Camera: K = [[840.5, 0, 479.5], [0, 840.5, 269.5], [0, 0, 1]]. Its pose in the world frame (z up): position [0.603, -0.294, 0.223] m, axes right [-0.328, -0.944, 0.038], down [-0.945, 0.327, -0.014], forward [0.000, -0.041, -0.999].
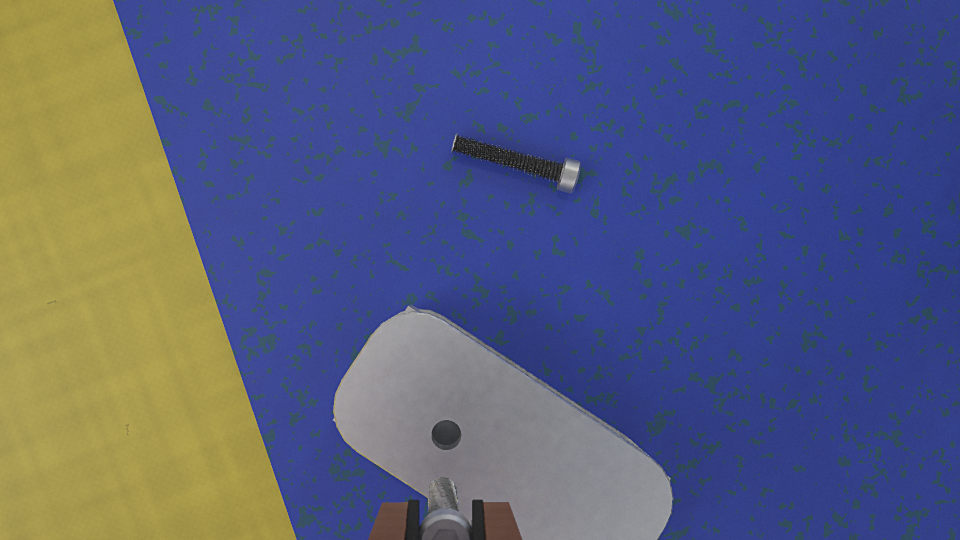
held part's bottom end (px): (442, 490)
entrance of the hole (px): (446, 435)
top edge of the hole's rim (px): (446, 420)
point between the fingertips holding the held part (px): (445, 522)
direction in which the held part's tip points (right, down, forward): [-0.06, 0.01, 1.00]
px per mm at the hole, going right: 4.1
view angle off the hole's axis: 10 degrees
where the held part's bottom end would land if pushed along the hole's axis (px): (443, 458)
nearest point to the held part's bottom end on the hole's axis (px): (446, 462)
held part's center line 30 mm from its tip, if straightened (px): (441, 533)

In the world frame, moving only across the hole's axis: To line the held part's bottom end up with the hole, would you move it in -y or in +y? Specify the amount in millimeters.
-y, 2.6 mm

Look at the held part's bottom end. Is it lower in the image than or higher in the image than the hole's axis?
lower

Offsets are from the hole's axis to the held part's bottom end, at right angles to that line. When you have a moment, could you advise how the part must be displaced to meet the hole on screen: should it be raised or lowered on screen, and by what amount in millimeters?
Raised, 5.7 mm

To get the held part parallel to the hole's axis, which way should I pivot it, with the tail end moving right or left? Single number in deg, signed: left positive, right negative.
1

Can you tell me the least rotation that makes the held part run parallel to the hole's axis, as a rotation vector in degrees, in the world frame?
[-1, 0, 0]

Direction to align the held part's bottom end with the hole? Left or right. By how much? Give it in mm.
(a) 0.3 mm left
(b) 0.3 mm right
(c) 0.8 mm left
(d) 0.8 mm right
d

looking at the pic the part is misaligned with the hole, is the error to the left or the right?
to the left

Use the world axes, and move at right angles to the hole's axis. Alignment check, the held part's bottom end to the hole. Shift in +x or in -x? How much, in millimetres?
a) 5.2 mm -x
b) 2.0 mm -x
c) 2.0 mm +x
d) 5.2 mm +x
d

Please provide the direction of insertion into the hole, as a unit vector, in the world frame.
[0.00, 0.00, -1.00]

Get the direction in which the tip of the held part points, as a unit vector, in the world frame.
[0.01, 0.02, -1.00]
